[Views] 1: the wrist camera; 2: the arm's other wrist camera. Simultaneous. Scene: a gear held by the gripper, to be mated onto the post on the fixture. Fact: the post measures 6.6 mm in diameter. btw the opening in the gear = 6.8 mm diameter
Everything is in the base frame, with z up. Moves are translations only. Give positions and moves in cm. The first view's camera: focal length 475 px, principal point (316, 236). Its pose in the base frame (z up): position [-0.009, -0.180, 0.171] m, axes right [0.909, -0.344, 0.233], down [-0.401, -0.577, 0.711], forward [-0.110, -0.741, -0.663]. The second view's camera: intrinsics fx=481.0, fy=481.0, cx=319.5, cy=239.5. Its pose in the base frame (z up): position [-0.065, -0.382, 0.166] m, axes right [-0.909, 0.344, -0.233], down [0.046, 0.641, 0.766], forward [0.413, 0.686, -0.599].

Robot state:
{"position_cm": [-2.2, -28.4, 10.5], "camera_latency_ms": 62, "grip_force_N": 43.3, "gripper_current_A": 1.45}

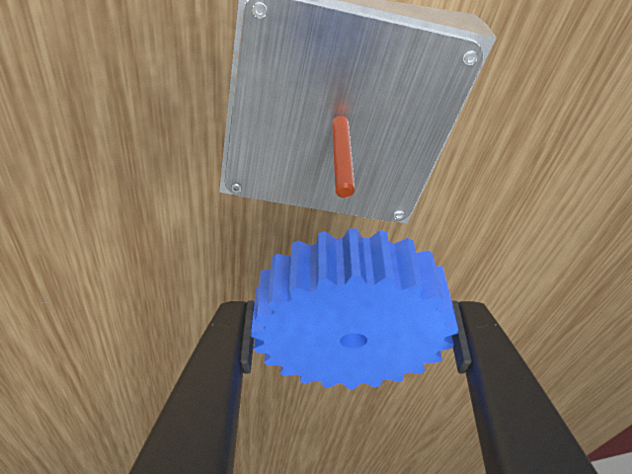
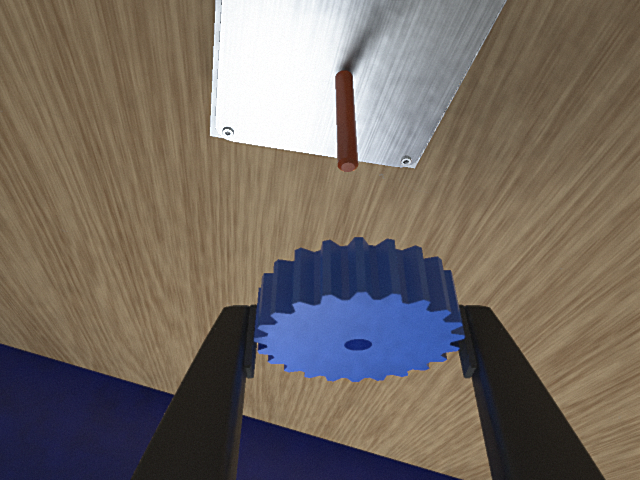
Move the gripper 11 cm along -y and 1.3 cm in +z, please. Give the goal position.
[-2.2, -39.4, 11.8]
